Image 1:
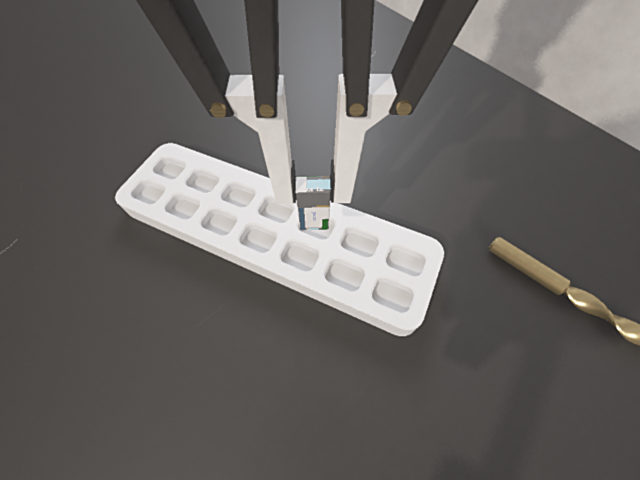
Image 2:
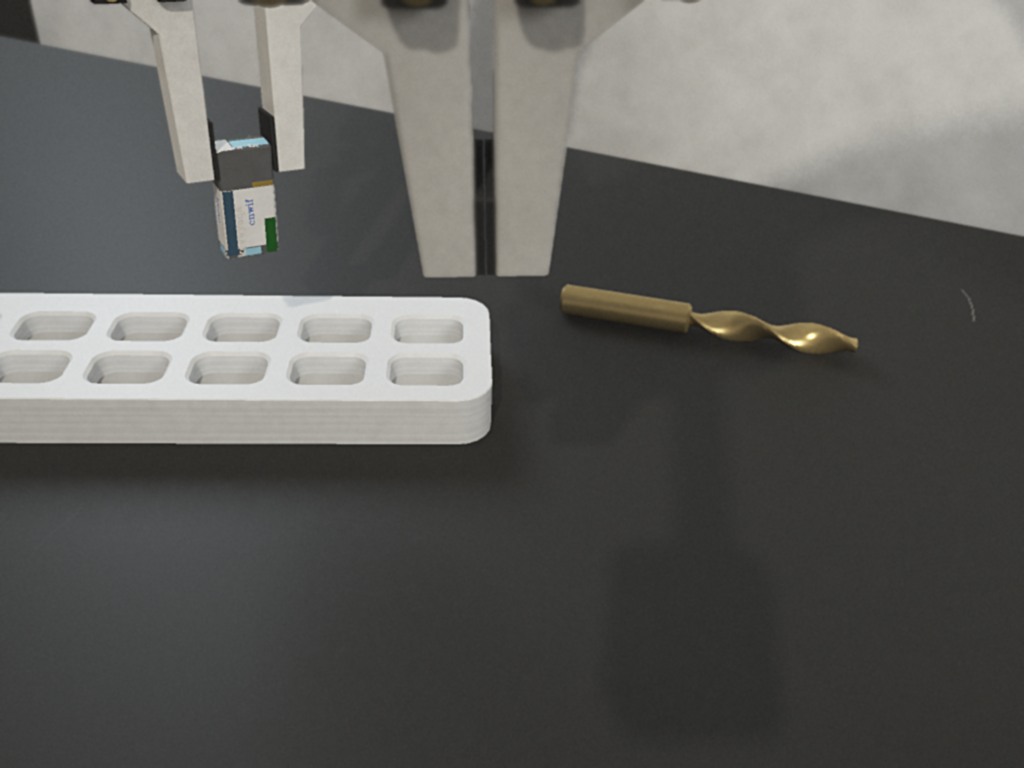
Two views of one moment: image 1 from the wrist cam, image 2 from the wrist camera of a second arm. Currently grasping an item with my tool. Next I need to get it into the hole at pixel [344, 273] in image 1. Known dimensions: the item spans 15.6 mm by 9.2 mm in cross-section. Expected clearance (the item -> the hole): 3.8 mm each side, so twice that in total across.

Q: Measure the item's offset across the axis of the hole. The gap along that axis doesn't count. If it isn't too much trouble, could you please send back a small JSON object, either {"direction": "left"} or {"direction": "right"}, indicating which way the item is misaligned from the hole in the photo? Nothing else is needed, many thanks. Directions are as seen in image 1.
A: {"direction": "left"}
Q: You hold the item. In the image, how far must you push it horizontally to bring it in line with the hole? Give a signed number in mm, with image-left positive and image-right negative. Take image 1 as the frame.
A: -17 mm
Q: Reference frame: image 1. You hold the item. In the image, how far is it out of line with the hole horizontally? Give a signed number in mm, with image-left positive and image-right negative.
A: +17 mm
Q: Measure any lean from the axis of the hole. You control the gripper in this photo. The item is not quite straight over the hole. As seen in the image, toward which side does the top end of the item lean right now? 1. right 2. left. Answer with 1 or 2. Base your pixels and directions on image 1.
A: 1
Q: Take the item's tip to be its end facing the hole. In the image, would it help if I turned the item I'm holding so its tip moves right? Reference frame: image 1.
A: Yes
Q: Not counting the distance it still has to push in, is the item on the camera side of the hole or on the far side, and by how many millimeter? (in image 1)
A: On the far side, 13 mm.
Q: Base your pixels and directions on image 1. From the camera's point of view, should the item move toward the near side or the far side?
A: Toward the near side.
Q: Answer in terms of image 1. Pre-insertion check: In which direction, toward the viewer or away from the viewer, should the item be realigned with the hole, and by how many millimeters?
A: Toward the viewer, 13 mm
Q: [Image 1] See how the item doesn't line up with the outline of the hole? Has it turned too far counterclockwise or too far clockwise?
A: counterclockwise
